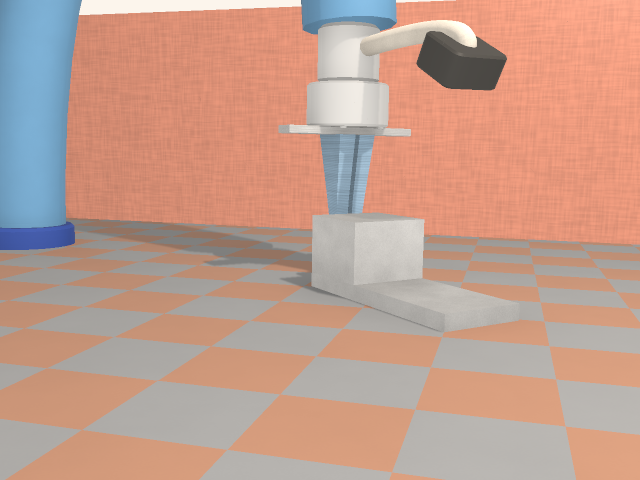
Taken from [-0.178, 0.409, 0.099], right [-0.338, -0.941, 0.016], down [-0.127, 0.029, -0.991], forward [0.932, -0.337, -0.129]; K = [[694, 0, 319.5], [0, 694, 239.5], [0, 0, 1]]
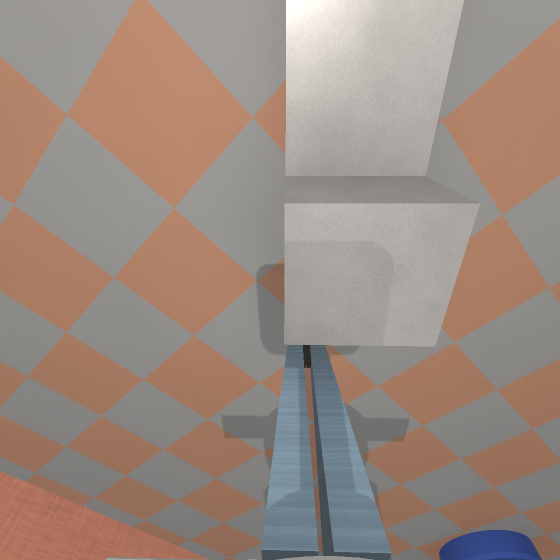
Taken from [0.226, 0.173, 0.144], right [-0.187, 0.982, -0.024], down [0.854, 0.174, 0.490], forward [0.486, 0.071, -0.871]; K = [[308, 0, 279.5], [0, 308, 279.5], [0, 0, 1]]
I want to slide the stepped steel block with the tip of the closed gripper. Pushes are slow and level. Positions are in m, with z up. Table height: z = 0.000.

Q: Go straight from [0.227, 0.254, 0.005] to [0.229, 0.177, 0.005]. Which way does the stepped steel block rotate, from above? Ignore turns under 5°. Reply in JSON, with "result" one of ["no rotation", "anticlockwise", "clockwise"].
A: {"result": "anticlockwise"}
